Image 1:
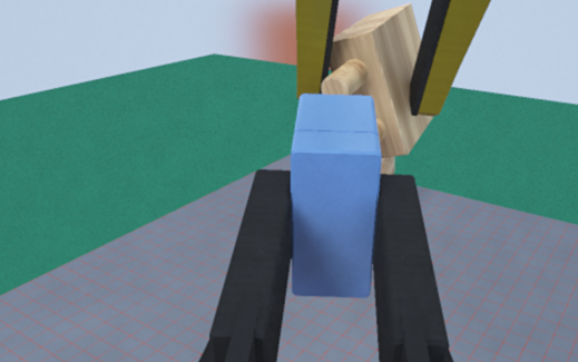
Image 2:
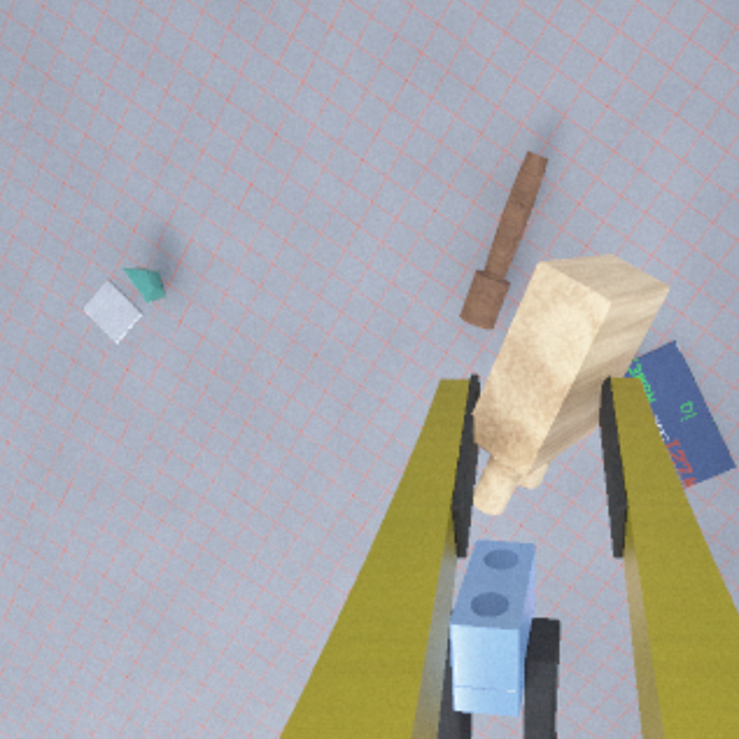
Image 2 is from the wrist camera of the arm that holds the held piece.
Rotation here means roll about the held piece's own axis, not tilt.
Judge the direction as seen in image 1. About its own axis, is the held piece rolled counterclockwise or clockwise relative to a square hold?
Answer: Counterclockwise
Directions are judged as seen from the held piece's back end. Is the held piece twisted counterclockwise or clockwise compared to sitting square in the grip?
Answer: Clockwise
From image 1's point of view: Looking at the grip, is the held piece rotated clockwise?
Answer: No
